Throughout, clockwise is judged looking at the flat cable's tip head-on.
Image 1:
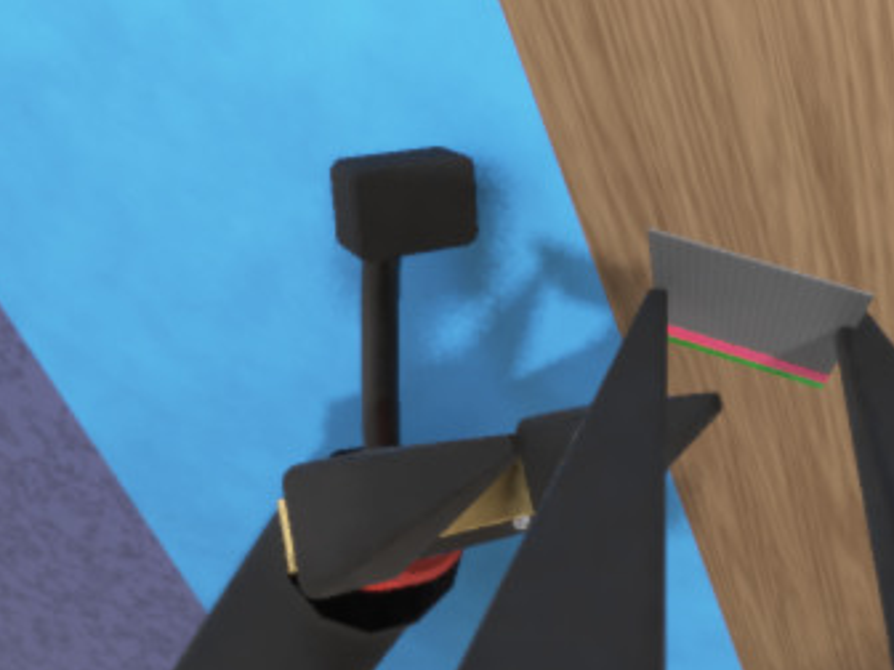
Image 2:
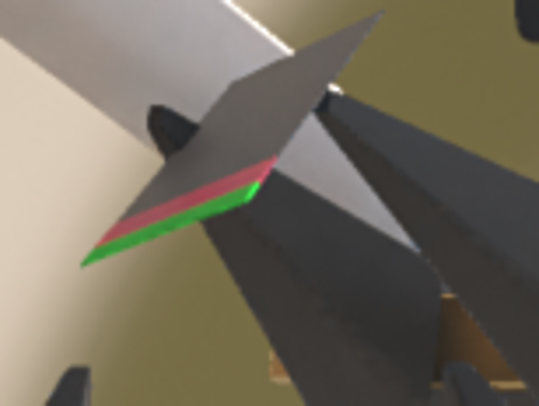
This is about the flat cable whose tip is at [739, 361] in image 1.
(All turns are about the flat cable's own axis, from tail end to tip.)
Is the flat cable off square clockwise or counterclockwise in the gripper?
counterclockwise

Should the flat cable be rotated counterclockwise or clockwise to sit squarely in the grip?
clockwise
